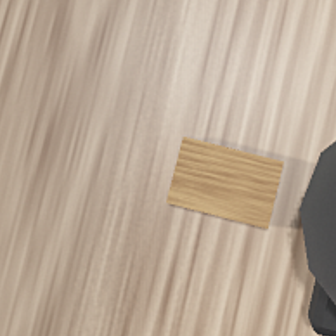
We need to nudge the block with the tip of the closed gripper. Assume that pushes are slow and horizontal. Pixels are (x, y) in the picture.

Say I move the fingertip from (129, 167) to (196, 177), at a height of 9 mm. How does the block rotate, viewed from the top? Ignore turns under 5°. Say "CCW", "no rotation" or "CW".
no rotation
